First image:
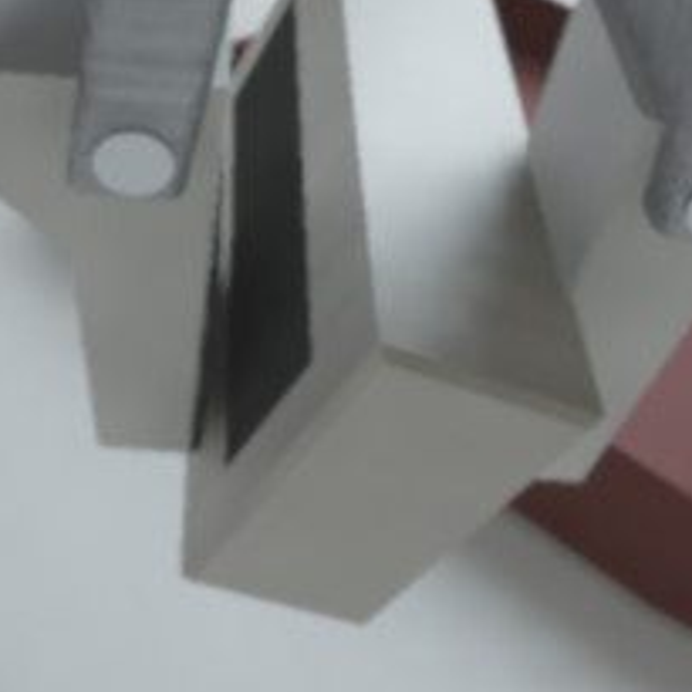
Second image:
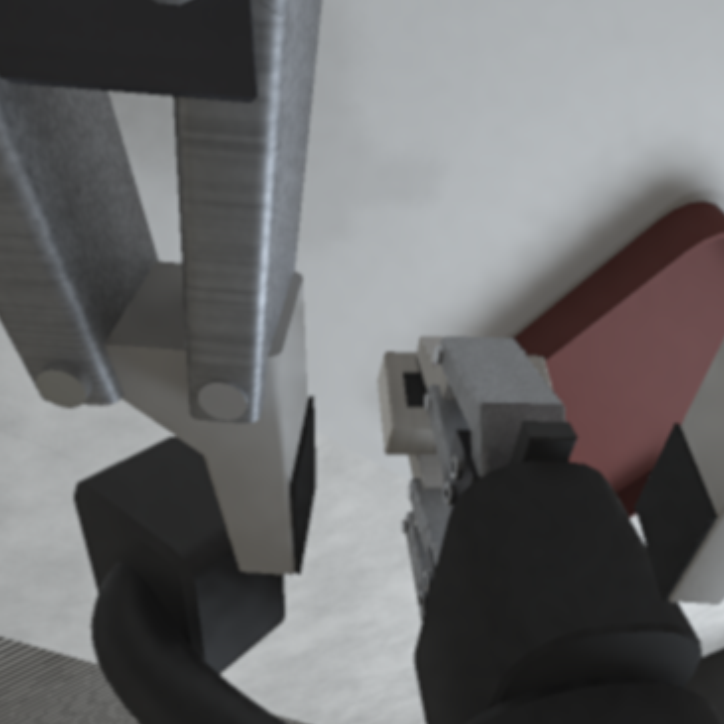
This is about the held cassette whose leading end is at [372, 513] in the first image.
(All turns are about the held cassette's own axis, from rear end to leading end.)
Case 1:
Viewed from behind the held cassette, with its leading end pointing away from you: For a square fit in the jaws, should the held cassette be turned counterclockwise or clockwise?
Clockwise

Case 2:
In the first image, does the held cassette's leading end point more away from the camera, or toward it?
Toward

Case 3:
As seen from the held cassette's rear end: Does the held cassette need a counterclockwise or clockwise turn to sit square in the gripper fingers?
Clockwise
